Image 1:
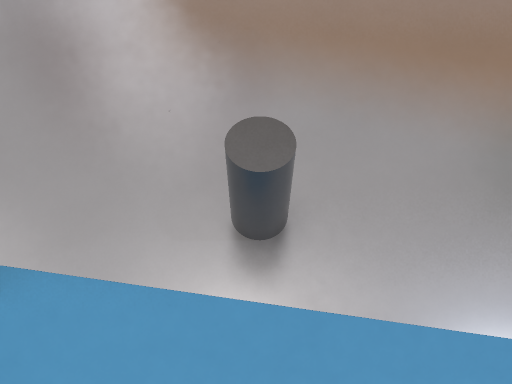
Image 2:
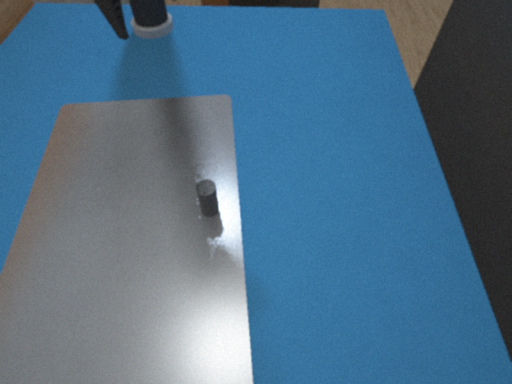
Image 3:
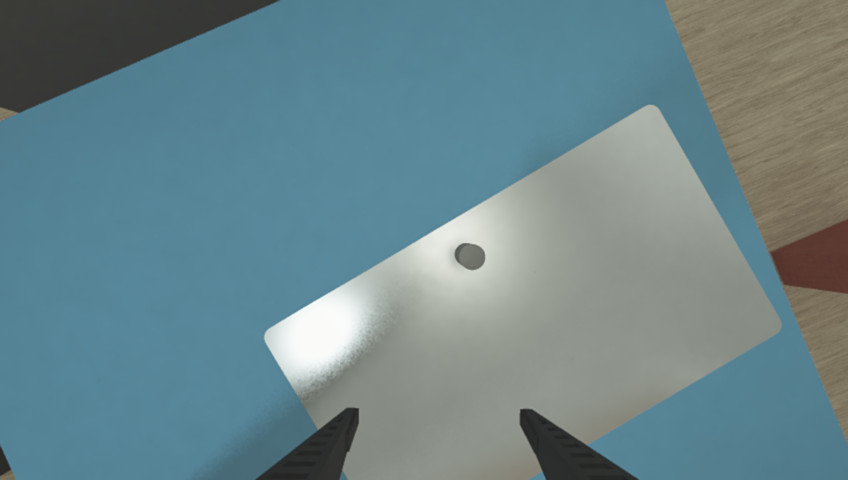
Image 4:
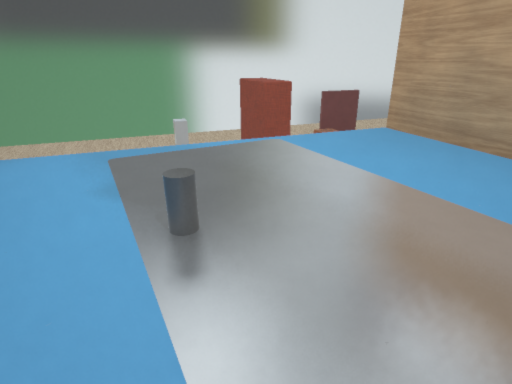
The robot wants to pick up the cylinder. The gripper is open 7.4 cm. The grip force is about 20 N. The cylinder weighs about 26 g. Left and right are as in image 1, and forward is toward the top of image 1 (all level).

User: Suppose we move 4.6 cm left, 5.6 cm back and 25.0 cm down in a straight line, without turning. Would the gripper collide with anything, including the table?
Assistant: Yes.
